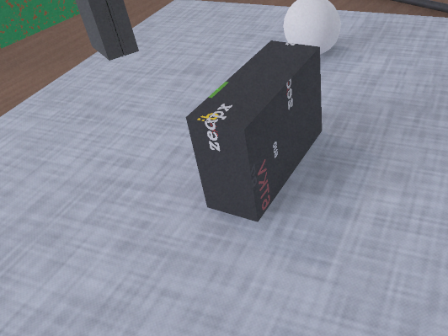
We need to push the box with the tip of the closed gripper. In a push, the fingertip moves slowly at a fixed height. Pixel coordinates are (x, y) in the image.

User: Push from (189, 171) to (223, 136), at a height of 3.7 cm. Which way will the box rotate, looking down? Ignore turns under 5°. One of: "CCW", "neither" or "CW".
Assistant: neither
